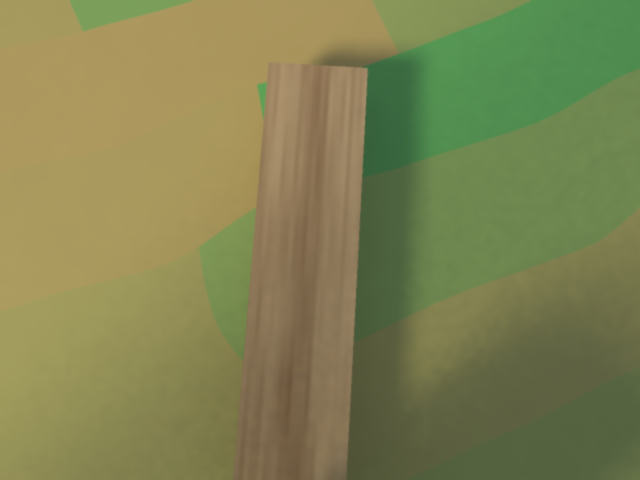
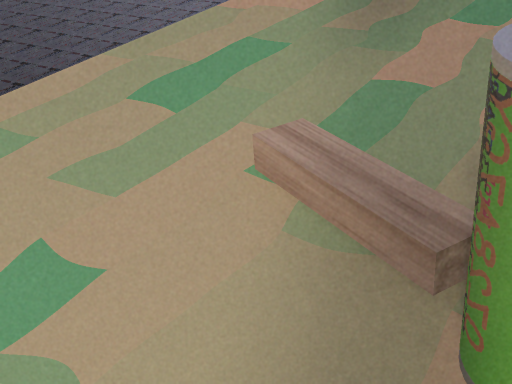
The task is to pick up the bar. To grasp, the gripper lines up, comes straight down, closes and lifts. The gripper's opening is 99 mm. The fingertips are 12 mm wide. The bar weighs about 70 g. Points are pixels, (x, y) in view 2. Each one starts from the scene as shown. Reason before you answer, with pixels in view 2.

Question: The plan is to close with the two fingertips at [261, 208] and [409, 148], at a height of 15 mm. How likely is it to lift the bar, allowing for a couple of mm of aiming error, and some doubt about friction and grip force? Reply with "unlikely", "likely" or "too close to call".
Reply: Way in: clear.
The fingers overlap it by 8 mm from their tips.
Width at the pads: 35 mm
Once gripped, the pads press on it head-on.
Weight: about 70 g
Center of mass: [356, 192], 13 mm horizontally from the middle of where it's gripped
The pads can hold that.
Answer: likely

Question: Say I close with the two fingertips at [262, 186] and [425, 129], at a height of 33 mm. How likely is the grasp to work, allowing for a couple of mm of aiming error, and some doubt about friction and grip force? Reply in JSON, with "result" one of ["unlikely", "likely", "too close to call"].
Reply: Way in: clear.
Between the pads: nothing. They close 11 mm short of it.
Answer: {"result": "unlikely"}
